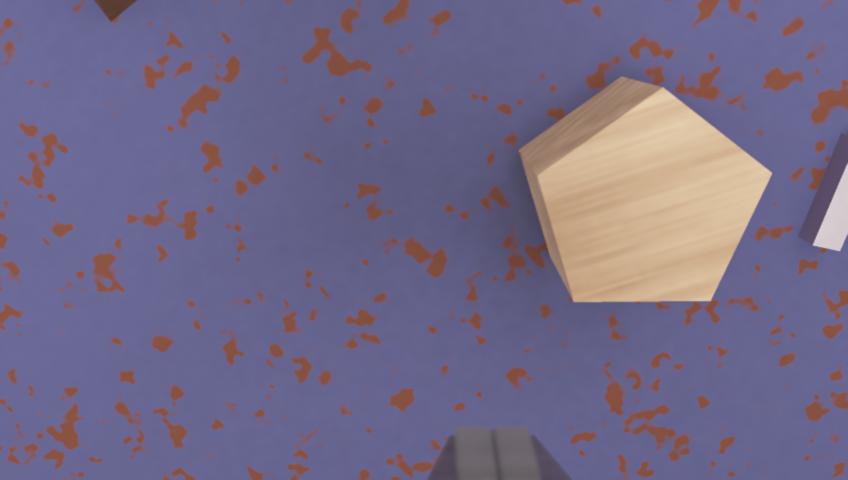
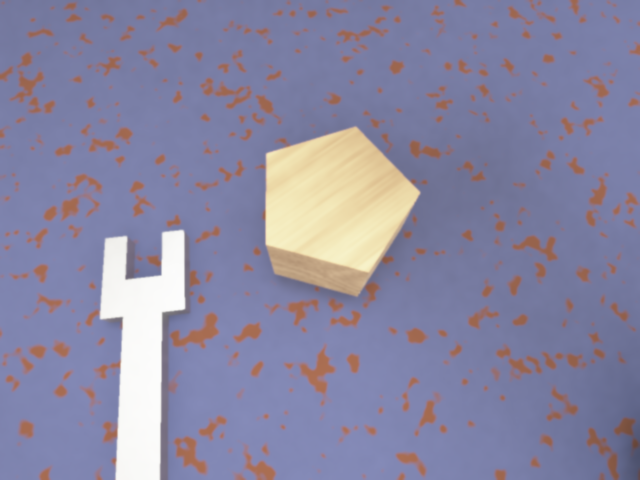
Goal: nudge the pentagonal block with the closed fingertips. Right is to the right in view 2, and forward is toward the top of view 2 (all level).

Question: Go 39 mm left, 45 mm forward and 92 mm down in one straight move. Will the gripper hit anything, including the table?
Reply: No.
